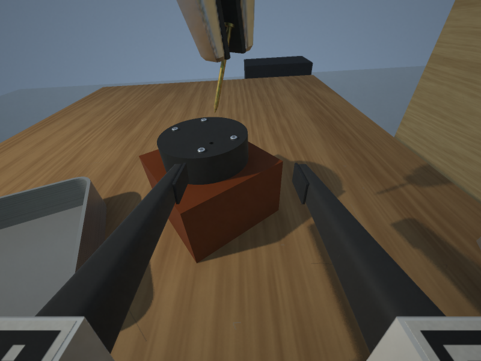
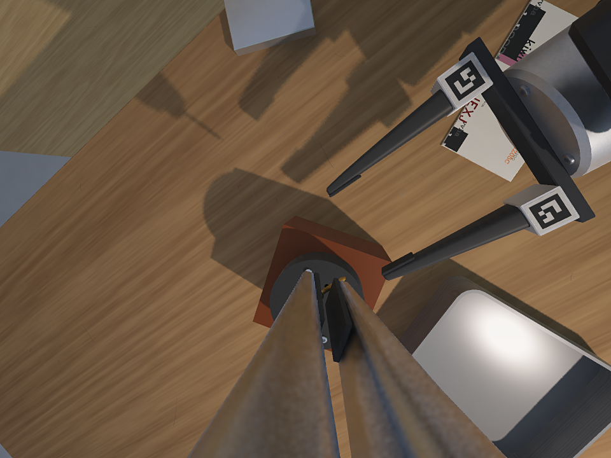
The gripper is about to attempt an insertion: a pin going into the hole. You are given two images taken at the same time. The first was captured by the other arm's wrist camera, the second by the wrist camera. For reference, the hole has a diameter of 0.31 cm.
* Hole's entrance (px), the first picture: (211, 143)
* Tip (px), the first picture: (214, 112)
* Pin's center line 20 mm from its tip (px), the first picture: (222, 67)
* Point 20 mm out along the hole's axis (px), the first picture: (207, 112)
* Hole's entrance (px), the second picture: (326, 286)
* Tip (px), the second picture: (345, 277)
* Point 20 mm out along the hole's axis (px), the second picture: (324, 300)
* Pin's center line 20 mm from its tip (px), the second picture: (331, 286)
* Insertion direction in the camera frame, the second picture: [0.13, -0.17, 0.98]
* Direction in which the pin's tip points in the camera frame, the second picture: [0.44, -0.04, 0.90]
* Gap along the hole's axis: 26 mm
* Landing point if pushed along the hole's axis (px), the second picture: (344, 262)
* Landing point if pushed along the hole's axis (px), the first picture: (220, 157)
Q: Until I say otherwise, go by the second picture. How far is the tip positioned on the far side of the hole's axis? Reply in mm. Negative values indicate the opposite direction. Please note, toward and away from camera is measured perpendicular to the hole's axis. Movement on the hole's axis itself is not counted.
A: -16
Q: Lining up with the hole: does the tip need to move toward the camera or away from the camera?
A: Away
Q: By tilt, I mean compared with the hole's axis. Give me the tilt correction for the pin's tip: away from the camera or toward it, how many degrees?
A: Toward the camera, 6.3°
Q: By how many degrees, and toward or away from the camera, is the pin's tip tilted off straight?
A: 6.3 degrees, away from the camera.
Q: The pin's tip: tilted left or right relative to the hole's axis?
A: Right
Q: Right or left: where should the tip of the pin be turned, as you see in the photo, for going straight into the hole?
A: left
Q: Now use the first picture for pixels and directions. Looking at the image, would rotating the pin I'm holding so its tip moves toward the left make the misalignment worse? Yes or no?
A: Yes
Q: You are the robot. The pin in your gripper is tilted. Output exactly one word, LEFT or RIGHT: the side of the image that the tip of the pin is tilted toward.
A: LEFT
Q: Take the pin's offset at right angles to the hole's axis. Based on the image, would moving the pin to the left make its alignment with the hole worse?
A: No
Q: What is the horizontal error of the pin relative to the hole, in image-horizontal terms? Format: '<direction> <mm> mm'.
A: right 4 mm
